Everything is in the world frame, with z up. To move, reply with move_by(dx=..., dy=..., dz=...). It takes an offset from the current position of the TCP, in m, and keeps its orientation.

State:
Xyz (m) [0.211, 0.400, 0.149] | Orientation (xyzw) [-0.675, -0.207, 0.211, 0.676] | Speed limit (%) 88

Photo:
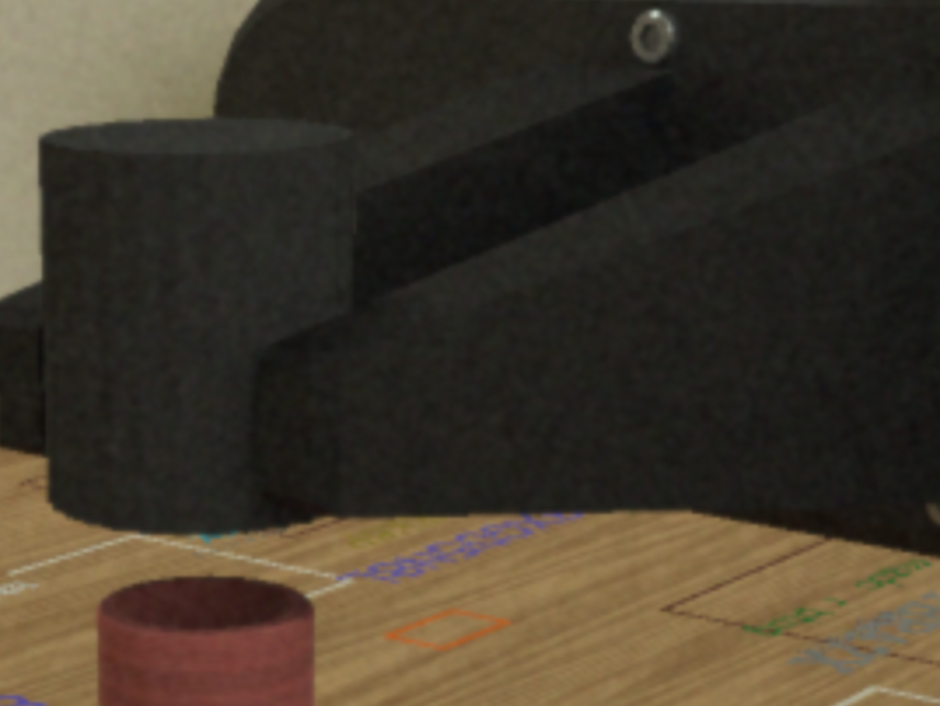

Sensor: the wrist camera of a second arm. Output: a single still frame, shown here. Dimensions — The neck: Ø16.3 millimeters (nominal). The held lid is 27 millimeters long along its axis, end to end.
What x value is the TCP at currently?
0.211 m
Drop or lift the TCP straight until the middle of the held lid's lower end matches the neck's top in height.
move_by(dx=0.000, dy=0.000, dz=-0.008)
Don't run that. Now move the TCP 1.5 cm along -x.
move_by(dx=-0.015, dy=0.000, dz=0.000)
